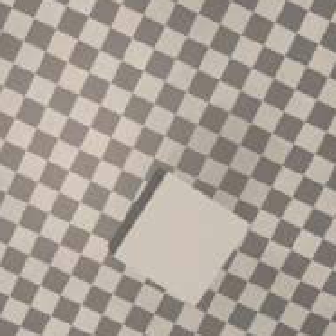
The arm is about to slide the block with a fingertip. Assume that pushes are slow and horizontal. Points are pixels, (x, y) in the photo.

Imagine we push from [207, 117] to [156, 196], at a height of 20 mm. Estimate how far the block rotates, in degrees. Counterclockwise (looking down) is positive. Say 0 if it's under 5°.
30
